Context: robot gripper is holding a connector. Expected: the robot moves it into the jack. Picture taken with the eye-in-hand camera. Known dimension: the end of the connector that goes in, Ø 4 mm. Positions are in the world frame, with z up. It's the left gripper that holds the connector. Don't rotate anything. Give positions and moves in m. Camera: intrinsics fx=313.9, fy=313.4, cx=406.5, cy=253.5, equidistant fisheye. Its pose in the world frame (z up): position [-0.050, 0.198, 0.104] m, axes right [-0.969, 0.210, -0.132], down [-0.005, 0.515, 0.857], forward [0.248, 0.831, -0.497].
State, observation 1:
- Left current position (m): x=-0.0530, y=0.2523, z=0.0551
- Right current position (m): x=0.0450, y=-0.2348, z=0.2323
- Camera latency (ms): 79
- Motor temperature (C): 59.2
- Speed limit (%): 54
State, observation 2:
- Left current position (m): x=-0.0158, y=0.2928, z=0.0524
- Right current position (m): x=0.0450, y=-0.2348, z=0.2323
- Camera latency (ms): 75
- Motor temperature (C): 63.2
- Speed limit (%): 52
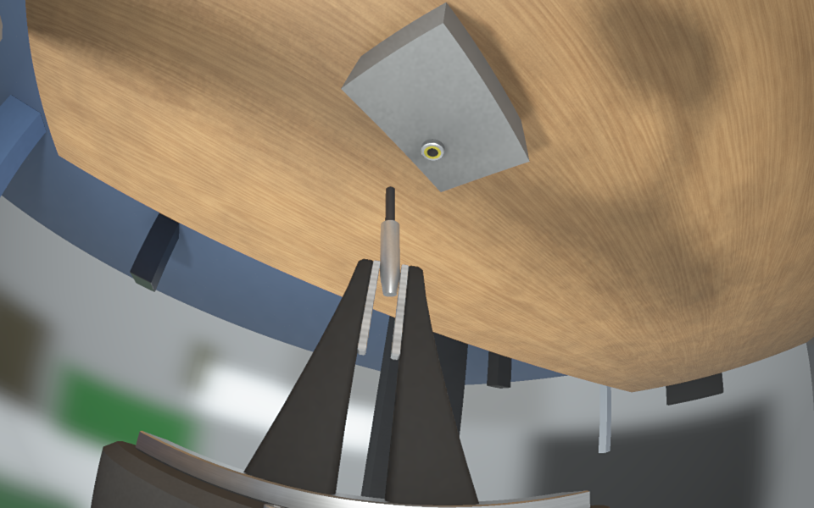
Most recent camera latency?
75 ms
